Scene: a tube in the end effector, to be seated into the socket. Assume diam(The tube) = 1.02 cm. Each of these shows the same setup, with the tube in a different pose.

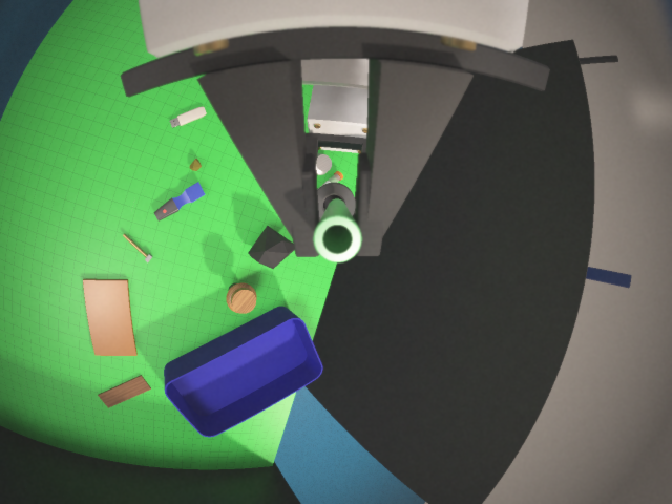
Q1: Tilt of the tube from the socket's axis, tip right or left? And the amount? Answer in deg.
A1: 0 degrees

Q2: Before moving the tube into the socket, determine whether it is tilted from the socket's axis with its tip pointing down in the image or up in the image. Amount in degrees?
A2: 0 degrees

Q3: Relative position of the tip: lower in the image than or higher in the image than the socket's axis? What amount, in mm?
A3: Lower, 1.2 mm

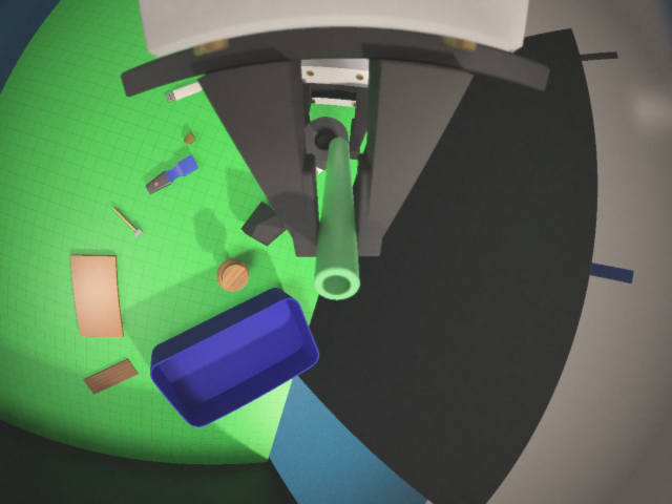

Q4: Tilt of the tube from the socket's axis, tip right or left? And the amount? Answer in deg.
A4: Right, 1 degree

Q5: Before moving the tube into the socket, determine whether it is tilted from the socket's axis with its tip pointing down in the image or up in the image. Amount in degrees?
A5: Up, 27 degrees

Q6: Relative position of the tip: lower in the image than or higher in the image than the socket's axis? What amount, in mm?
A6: Lower, 5.2 mm
